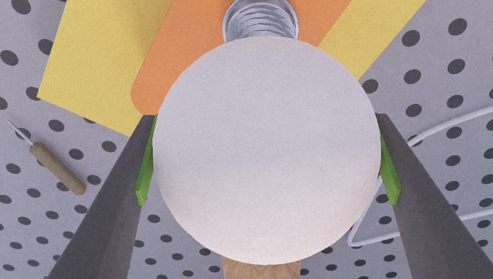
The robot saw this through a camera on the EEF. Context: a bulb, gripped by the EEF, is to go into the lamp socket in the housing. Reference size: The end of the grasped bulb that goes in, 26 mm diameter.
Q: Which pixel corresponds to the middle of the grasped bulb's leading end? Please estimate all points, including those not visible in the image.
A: (260, 33)
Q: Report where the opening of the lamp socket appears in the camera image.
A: (260, 31)
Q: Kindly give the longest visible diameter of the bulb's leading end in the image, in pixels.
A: 64 px
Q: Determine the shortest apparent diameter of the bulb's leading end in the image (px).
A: 57 px
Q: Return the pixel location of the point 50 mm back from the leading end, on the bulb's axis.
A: (264, 124)
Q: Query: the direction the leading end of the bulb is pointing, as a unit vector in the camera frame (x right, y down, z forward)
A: [0.00, -0.70, 0.71]
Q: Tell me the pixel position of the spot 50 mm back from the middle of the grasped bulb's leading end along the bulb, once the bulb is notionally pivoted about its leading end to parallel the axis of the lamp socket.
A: (264, 105)
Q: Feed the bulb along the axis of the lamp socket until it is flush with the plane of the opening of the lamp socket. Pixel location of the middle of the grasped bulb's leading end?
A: (260, 28)
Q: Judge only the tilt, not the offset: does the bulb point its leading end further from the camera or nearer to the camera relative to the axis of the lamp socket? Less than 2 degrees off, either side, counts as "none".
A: nearer
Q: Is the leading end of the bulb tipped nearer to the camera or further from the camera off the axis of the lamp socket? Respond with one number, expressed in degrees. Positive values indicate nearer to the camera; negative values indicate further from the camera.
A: 7
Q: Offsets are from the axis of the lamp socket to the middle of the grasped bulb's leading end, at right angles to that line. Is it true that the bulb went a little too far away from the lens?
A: No
